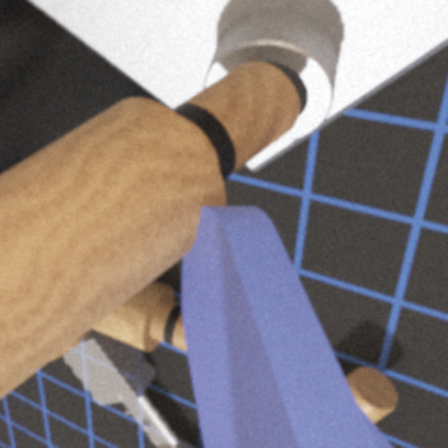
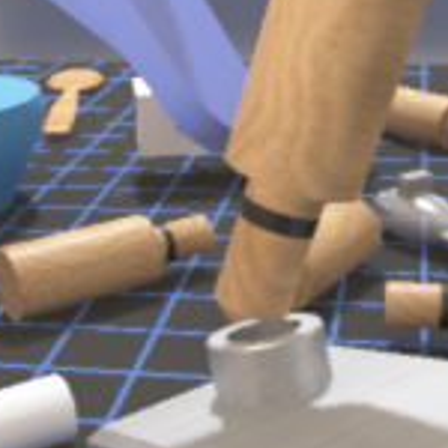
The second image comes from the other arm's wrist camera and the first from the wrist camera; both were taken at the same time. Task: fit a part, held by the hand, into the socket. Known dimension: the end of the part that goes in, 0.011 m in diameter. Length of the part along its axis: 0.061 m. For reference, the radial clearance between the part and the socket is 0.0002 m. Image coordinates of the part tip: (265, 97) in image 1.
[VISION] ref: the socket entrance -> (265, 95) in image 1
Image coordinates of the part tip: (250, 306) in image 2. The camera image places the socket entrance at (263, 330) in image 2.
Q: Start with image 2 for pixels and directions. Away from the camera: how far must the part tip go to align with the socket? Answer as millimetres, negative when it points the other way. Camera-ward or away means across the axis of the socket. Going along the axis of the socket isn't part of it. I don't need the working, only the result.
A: 2.9
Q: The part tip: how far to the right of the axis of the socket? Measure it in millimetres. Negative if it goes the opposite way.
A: -1.2
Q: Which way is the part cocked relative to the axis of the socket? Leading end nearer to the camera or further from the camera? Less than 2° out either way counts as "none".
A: further
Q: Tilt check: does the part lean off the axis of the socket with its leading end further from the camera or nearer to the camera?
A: further
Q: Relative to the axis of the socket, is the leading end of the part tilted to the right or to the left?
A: left
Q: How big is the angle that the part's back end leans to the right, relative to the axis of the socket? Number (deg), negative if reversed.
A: 27
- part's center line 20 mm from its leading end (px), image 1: (160, 170)
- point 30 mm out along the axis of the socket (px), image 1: (224, 253)
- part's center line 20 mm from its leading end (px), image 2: (292, 175)
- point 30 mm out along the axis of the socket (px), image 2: (224, 127)
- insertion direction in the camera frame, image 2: [0.19, 0.96, 0.22]
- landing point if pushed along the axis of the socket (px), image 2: (256, 336)
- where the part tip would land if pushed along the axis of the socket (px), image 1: (270, 78)
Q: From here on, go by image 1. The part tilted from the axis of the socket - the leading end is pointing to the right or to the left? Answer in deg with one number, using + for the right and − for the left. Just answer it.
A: 29
